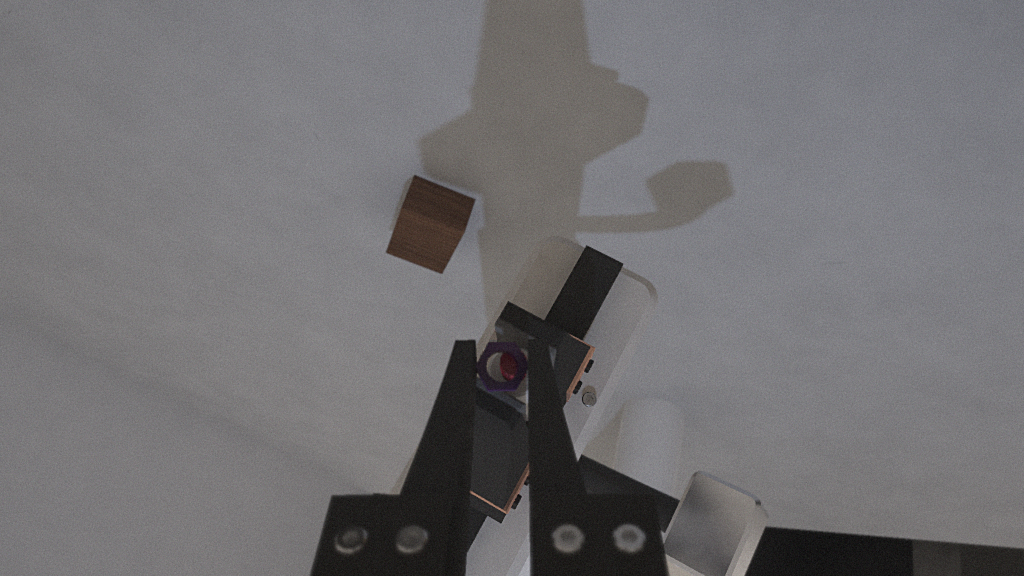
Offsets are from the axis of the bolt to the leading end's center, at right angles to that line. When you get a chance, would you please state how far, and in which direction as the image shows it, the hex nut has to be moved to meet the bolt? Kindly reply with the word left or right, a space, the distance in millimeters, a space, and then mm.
right 2.6 mm
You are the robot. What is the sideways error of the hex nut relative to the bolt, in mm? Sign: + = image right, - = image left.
-2.6 mm
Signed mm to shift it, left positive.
-2.6 mm
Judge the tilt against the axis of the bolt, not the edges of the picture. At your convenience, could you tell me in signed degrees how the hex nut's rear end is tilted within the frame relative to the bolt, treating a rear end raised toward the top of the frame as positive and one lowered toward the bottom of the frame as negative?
-6.2°
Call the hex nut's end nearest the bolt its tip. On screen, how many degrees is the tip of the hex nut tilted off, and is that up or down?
6.2°, up
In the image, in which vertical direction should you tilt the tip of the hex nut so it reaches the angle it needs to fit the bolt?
Down
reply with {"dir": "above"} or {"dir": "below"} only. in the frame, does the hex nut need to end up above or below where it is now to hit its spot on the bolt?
{"dir": "above"}
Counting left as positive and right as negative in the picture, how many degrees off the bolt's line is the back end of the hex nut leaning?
-6.0°
